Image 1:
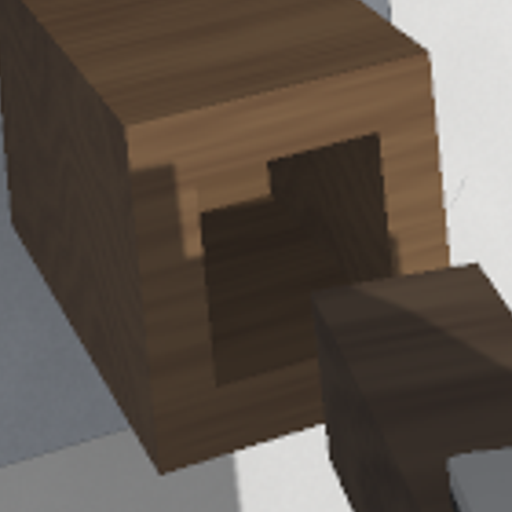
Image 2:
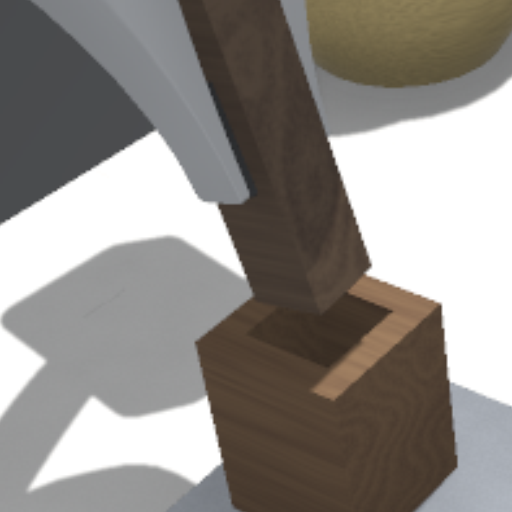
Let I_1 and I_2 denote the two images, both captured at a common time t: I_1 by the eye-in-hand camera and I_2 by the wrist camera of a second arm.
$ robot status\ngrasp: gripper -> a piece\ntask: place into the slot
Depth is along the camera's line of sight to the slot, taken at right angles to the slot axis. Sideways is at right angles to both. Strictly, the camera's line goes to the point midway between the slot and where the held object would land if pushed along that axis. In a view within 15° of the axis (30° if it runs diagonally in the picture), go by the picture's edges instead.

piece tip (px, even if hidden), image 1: x=400, y=355
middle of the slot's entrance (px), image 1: x=298, y=257
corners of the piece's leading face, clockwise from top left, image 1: x=316, y=292, x=468, y=265, x=483, y=416, x=332, y=444
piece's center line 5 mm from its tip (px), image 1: x=424, y=397
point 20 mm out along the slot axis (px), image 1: x=421, y=395
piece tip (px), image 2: x=315, y=286
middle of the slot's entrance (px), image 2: x=320, y=322
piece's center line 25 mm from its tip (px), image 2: x=270, y=166
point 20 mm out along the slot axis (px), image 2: x=305, y=234
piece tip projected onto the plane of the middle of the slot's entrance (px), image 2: x=323, y=336
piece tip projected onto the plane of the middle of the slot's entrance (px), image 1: x=332, y=279

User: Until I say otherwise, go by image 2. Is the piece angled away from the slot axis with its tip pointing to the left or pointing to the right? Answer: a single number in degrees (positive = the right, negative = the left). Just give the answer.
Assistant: 9

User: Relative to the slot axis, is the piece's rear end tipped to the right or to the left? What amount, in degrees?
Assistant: 9 degrees left

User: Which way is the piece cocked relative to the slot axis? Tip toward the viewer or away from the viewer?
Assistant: toward

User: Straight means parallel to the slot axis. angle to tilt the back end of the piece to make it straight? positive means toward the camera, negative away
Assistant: +5°

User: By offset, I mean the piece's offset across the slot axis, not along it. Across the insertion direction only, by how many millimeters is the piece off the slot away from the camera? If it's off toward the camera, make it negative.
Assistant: -4.3 mm

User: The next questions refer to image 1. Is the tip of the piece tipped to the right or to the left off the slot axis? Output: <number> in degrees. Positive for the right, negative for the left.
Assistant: 10
